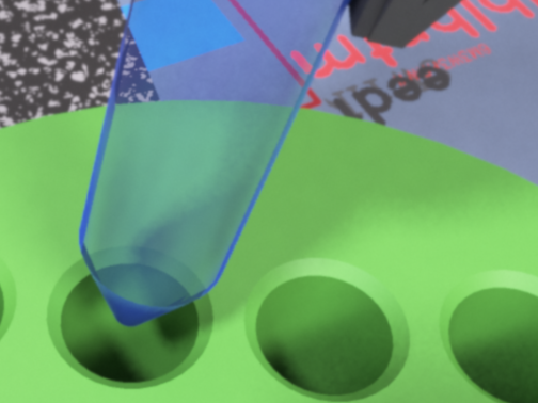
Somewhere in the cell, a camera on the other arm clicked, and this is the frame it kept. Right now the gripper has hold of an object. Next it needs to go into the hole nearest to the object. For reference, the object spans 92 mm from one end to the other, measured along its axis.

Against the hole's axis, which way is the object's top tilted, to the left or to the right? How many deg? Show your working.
Lower end at (129, 312)
50 mm back along its center line: (211, 72)
If it were straight, that would be at (144, 66)
The difference has a component of 67.6 px to the right
At about 9.38 px/mm, that's 67.6 / 9.38 = 7.2 mm
Its top leans asin(7.2 / 50) = 8° that way, so its lower end points to the left
=> Right, 8°
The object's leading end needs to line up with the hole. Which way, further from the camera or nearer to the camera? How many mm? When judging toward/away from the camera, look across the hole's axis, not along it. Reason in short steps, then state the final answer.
Lower end at (129, 312), hole at (130, 313)
Gap along the axis ≈ 0.5 mm
Pushed straight in, it lands at (129, 313)
Its miss has a component of 0.3 px nearer to the camera
Scale that way ≈ 5.71 px/mm
Offset = 0.3 / 5.71 = 0.1 mm
=> Further, 0.1 mm
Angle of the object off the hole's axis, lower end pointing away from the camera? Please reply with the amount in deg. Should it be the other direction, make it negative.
0
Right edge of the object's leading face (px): (146, 314)
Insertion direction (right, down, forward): [-0.05, 0.60, 0.80]
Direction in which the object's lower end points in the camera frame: [-0.19, 0.59, 0.79]
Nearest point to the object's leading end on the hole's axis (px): (130, 311)
